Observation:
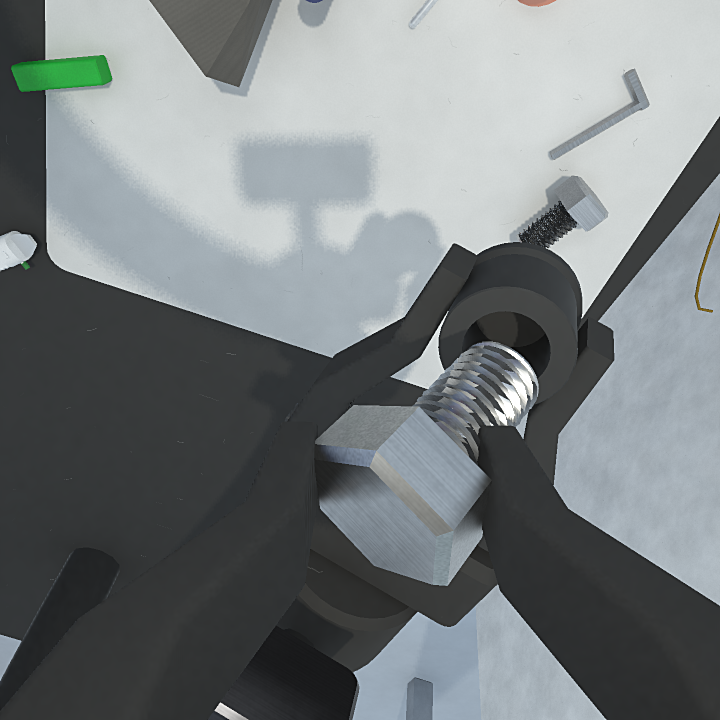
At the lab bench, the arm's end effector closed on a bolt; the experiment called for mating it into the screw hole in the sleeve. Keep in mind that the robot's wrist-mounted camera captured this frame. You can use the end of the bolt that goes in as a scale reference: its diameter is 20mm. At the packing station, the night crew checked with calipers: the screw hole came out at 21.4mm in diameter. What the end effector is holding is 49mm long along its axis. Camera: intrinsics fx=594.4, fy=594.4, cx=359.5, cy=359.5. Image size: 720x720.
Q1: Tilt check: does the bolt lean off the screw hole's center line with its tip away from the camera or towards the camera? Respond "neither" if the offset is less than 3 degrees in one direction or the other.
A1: towards

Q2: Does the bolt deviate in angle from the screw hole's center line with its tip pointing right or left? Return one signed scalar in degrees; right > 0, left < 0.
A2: 20.8

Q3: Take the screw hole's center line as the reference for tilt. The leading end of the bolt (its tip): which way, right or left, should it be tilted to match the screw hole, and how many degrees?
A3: Left, 20.8°
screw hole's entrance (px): (505,351)
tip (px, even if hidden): (500,375)
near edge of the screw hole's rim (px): (513,312)
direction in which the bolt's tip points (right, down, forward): [0.62, -0.53, 0.57]
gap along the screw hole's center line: 12 mm
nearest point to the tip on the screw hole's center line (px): (500,374)
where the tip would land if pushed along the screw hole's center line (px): (505,352)
